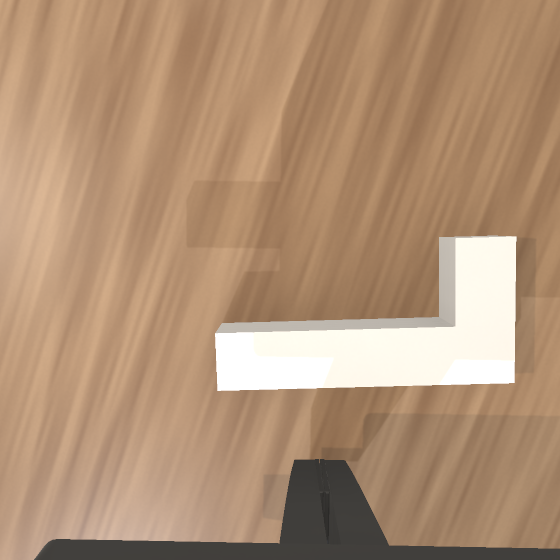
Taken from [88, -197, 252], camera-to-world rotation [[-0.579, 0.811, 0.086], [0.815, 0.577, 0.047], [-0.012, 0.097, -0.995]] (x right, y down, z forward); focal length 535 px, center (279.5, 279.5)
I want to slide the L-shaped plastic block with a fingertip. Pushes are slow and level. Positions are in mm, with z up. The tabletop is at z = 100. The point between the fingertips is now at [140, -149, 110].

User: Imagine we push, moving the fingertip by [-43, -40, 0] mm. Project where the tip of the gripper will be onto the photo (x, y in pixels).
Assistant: [291, 275]

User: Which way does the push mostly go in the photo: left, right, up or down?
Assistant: up

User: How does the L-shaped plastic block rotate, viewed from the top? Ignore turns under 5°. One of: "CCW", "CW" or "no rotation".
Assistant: CW
